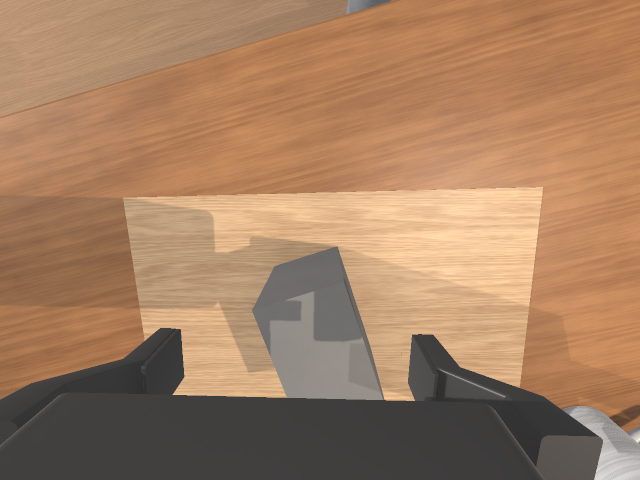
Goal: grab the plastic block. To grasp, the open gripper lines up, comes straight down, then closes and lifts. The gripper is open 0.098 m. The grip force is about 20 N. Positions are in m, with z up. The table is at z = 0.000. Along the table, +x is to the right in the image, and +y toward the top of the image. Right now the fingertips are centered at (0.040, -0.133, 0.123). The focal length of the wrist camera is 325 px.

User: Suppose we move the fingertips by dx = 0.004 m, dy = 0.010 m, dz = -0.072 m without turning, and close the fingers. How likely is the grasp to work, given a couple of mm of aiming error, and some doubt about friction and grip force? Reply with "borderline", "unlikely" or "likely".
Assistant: likely

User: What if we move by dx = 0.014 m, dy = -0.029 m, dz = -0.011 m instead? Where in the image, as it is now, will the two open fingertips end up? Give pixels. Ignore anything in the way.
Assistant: (226, 394) and (428, 399)

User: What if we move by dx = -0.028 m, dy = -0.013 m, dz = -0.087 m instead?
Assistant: (196, 301) and (335, 304)

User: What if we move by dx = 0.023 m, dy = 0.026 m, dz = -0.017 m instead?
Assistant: (241, 282) and (452, 287)

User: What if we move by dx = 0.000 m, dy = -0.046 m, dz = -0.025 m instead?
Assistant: (210, 405) and (392, 410)

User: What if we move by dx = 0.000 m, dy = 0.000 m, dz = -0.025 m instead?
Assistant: (203, 326) and (396, 330)

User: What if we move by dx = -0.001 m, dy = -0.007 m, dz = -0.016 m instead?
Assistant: (195, 348) and (398, 353)

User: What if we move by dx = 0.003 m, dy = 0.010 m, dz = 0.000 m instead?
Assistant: (188, 332) and (418, 338)

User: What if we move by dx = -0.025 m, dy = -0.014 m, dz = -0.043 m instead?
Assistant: (173, 333) and (345, 337)
